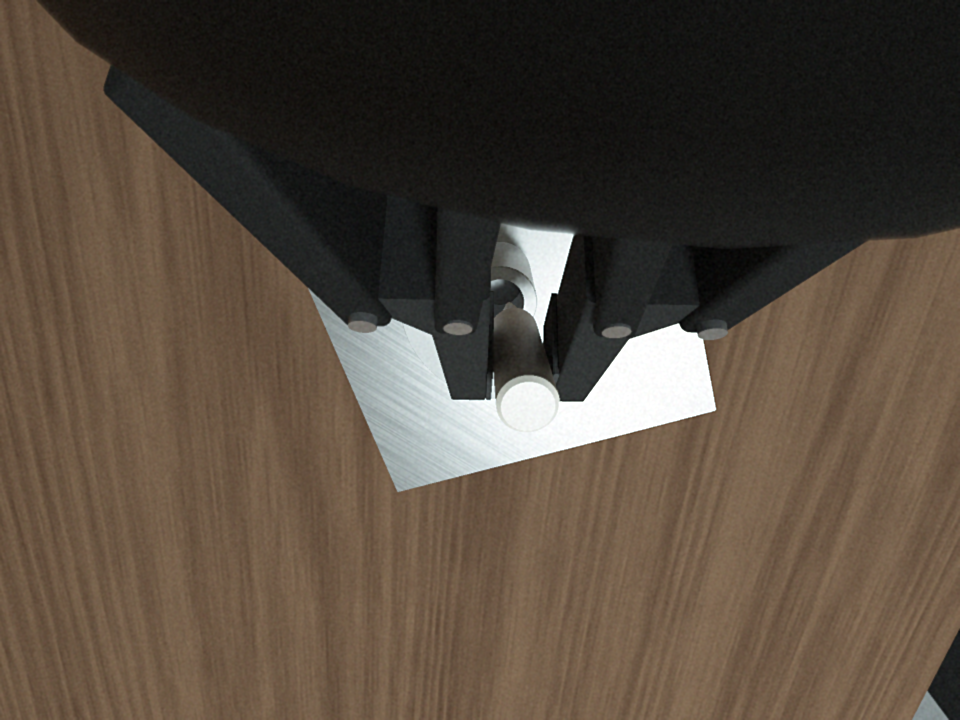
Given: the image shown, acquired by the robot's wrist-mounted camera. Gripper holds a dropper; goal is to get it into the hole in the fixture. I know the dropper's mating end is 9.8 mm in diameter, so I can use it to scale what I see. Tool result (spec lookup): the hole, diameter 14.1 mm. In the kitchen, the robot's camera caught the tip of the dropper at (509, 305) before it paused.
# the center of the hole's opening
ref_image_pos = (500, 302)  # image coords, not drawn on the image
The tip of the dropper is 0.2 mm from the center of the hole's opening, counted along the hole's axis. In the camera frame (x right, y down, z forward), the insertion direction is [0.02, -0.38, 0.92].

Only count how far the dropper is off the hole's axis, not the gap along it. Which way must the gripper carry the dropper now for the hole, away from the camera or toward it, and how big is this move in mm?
Toward the camera, 0.8 mm.
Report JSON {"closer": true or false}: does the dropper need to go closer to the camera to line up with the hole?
{"closer": true}
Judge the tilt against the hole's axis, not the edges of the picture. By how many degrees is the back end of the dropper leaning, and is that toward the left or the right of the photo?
2°, toward the right.
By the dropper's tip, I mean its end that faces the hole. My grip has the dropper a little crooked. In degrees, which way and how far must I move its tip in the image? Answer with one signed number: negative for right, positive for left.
-2°
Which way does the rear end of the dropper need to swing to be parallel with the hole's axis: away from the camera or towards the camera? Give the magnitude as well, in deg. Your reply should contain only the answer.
0°
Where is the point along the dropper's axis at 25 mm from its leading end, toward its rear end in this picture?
(514, 335)
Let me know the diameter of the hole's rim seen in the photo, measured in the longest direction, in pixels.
48
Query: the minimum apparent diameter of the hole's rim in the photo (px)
46
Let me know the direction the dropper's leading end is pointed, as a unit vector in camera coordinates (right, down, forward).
[-0.01, -0.38, 0.92]
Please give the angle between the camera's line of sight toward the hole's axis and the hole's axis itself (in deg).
17
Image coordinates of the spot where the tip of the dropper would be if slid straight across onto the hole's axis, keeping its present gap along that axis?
(500, 303)
